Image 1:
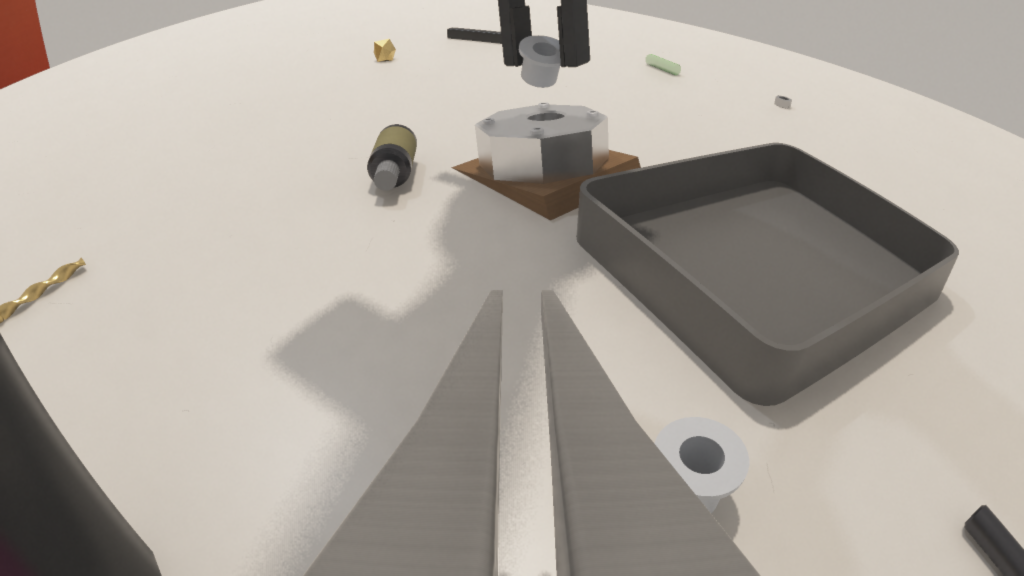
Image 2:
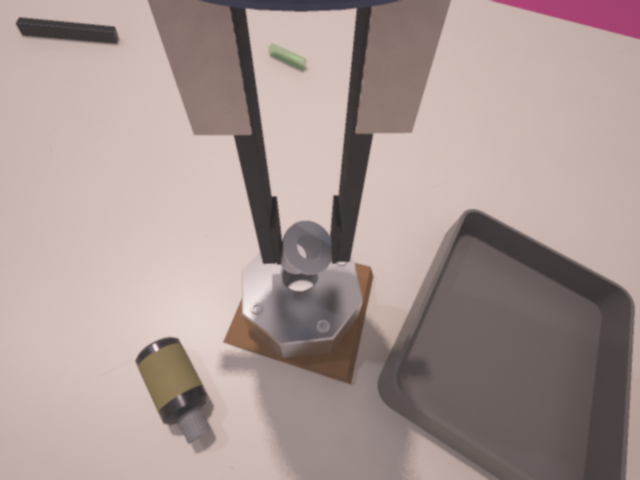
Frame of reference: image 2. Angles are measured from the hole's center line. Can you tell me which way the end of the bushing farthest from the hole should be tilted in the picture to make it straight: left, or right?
Left

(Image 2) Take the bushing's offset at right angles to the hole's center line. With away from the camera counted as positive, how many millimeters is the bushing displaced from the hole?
-1.0 mm

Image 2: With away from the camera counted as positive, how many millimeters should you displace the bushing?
1.0 mm

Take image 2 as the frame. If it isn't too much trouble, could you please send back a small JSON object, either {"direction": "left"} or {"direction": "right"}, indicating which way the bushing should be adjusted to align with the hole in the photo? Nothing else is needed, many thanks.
{"direction": "right"}

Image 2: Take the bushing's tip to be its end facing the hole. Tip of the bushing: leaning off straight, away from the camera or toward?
Away

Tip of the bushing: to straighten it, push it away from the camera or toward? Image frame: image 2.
Toward

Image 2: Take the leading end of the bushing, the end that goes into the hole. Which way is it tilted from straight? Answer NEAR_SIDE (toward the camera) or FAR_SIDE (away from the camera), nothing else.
FAR_SIDE
